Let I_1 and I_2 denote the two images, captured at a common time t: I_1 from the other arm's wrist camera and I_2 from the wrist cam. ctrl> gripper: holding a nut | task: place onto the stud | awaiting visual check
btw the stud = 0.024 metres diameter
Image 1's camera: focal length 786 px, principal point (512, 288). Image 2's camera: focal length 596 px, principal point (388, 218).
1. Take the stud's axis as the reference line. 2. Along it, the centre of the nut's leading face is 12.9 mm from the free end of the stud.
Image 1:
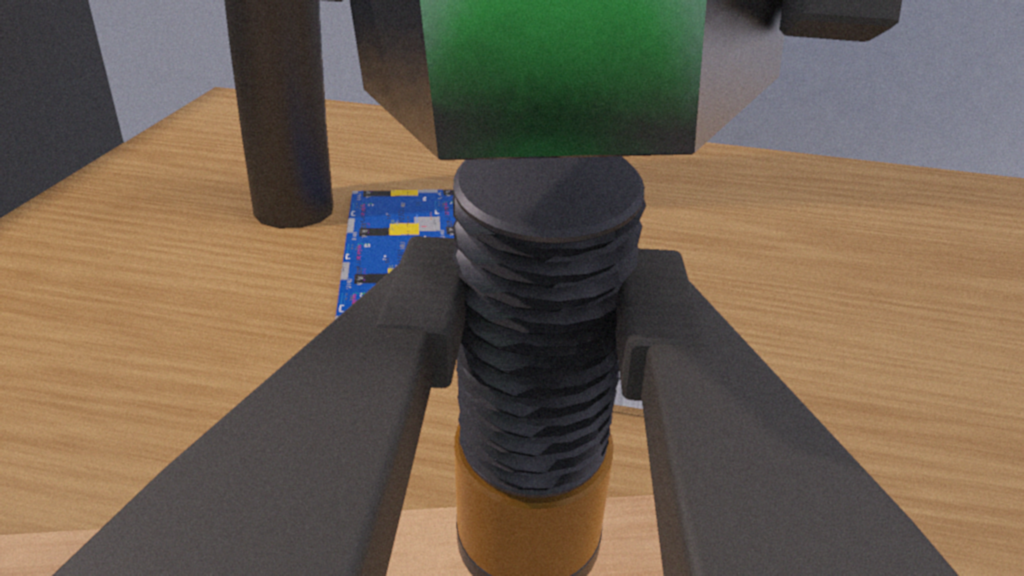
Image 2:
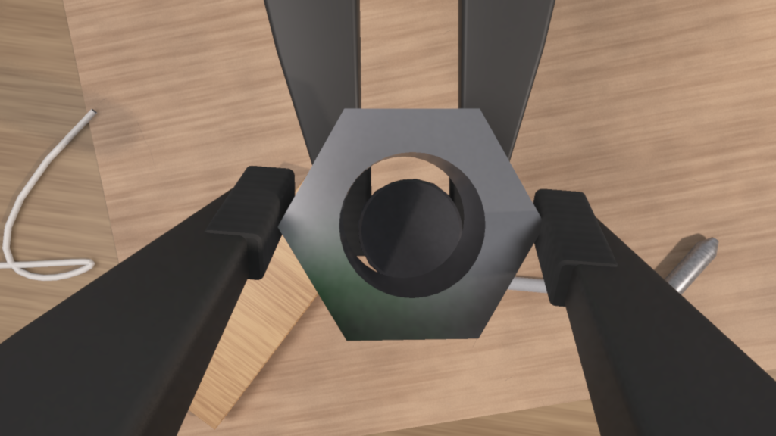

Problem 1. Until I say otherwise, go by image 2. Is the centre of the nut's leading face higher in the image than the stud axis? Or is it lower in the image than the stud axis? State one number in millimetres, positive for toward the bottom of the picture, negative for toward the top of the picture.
-2

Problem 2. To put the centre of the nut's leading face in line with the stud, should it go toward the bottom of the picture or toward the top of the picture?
down

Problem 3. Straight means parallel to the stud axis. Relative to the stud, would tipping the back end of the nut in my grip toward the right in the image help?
No

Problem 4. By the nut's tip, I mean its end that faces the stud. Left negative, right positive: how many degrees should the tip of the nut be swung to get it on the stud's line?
4.7°

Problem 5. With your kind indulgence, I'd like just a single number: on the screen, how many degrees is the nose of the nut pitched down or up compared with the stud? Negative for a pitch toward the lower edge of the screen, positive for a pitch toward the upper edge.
+5.8°

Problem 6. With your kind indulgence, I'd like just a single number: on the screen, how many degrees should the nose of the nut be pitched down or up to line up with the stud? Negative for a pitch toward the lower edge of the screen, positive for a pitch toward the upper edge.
-5.8°
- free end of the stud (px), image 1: (549, 177)
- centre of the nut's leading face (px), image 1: (566, 86)
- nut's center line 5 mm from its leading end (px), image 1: (565, 39)
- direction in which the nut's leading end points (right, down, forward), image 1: [0.05, 0.84, 0.54]
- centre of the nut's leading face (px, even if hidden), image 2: (403, 217)
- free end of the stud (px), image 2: (410, 230)
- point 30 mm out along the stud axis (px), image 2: (410, 227)
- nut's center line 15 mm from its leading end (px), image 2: (410, 223)
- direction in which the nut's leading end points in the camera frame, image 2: [-0.05, -0.07, 1.00]
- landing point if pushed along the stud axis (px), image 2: (404, 219)
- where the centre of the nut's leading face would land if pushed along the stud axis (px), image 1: (559, 188)

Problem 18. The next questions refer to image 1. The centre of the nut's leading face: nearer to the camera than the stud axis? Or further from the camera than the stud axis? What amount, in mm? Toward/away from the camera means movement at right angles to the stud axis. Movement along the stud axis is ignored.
2 mm nearer

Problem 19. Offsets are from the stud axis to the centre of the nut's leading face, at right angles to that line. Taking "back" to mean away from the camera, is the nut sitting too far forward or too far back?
too far forward
